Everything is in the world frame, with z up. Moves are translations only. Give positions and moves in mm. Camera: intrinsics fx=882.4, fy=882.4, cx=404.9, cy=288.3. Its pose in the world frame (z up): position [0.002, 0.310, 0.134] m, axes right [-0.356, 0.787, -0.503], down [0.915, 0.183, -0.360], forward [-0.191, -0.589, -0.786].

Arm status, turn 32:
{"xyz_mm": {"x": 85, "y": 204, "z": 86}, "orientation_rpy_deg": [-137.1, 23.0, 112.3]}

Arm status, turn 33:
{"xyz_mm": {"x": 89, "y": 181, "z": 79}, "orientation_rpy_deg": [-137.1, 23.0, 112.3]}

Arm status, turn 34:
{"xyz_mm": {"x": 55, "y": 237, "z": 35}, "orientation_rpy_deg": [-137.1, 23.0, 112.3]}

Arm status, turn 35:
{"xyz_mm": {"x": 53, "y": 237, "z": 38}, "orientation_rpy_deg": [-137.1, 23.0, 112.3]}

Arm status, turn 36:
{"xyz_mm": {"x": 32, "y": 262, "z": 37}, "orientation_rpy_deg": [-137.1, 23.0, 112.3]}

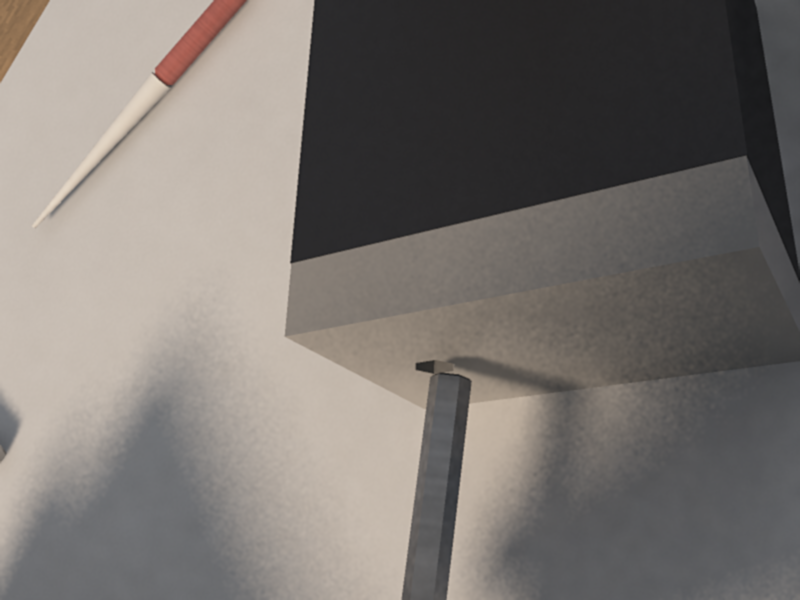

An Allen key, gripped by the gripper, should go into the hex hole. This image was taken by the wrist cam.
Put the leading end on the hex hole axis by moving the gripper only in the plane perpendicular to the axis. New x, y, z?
{"x": 33, "y": 259, "z": 35}
